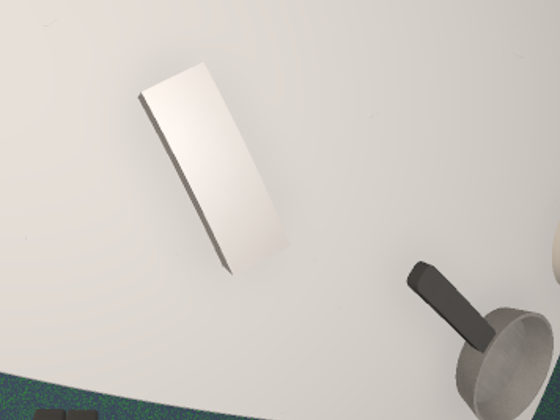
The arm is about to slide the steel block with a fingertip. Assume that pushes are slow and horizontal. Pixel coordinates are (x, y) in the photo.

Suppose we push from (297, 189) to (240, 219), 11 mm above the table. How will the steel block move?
It slides, and turns clockwise by about 25° (seen from above).
